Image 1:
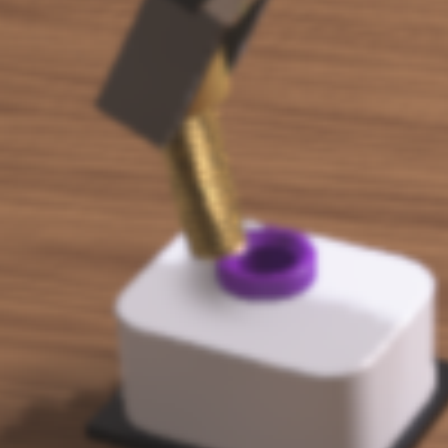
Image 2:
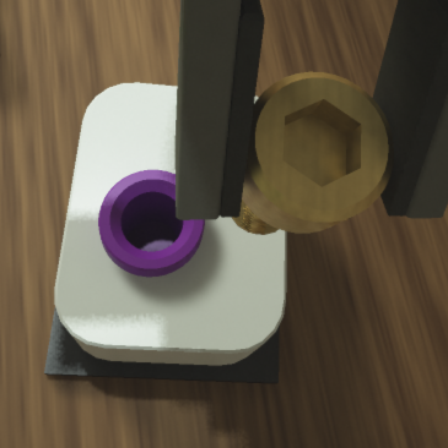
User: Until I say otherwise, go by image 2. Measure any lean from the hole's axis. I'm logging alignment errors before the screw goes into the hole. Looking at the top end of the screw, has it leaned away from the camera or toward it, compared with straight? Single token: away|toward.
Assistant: toward

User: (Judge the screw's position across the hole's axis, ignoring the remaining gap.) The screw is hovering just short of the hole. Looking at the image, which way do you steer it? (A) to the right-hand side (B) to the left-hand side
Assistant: B

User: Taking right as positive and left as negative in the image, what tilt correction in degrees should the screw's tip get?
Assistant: 3°

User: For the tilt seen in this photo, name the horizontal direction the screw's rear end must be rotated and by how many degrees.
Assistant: Left, 3°

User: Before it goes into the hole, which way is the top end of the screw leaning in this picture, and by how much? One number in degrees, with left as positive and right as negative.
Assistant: -3°
